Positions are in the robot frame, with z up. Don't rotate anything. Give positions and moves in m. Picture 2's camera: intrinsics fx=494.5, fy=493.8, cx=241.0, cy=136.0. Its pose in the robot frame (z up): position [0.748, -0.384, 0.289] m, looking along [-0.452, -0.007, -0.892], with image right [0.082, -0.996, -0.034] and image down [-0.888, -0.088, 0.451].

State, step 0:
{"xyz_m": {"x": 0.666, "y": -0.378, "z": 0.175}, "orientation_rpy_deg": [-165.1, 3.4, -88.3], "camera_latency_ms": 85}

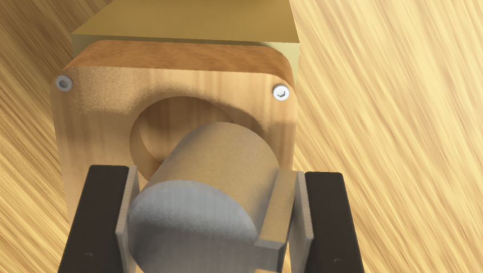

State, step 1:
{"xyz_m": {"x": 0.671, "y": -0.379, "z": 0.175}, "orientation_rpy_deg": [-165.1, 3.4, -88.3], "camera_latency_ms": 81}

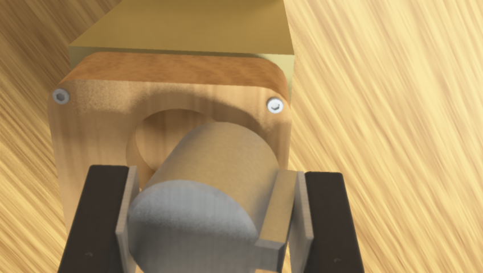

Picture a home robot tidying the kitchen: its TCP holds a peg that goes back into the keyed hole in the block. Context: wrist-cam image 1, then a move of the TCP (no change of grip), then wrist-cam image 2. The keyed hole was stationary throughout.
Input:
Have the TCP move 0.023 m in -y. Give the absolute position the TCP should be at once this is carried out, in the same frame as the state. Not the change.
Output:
{"x": 0.671, "y": -0.402, "z": 0.175}

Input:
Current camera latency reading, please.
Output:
81 ms
